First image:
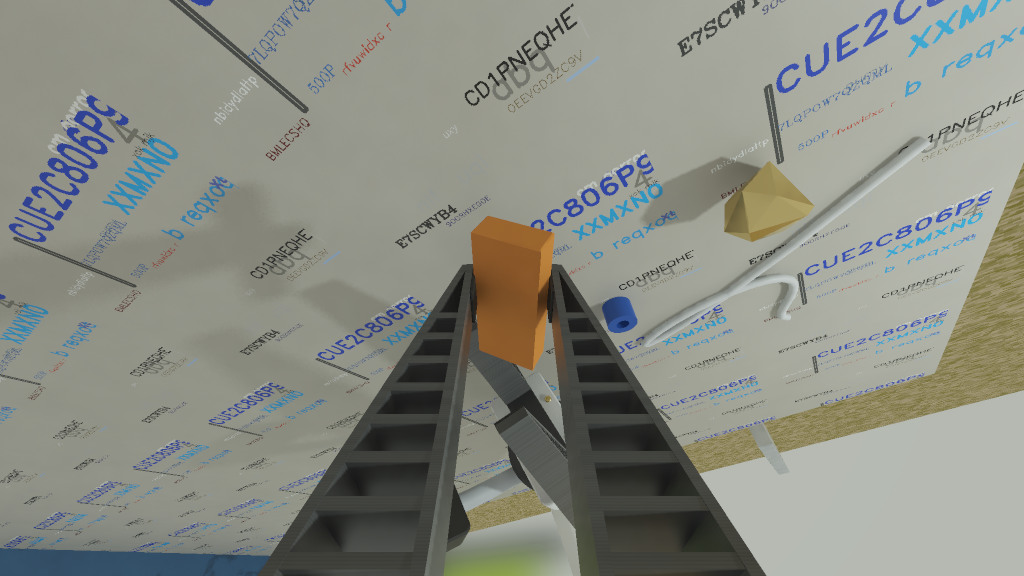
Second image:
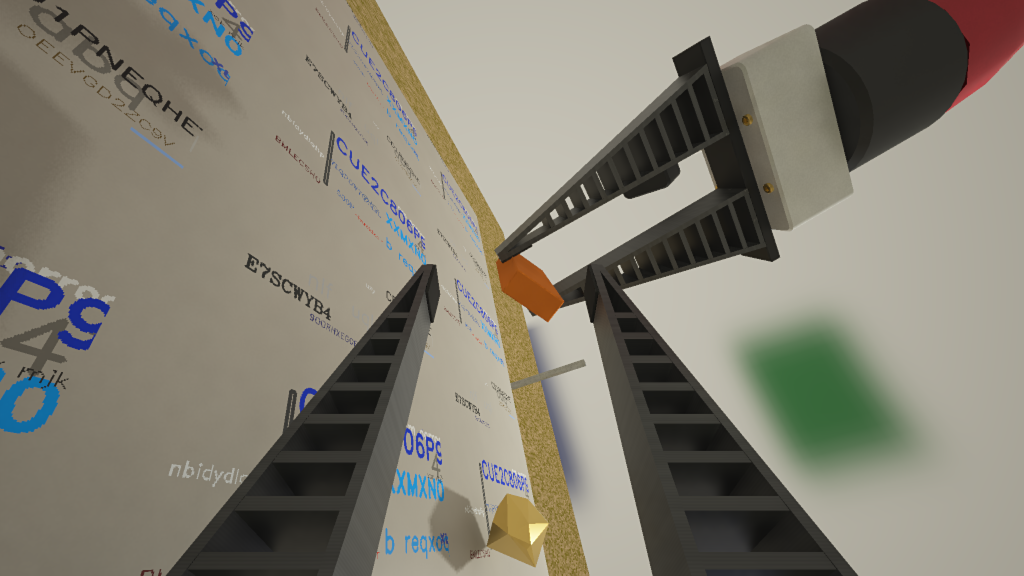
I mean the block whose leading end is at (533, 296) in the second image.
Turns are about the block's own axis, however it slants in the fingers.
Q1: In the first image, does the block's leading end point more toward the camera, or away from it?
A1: away
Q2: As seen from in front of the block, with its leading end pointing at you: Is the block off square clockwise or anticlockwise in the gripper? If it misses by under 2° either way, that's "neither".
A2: anticlockwise
